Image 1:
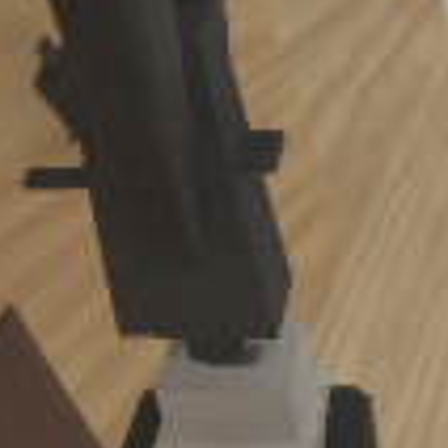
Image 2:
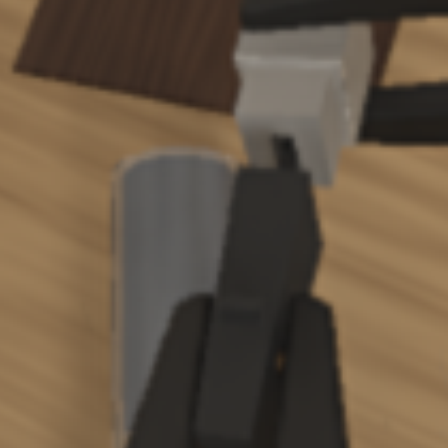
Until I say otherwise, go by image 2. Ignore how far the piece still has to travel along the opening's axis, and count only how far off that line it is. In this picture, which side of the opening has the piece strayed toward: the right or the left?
It has strayed toward the right.

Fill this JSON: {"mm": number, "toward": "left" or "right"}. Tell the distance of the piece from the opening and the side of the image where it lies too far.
{"mm": 1.2, "toward": "right"}

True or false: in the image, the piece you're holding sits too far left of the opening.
False
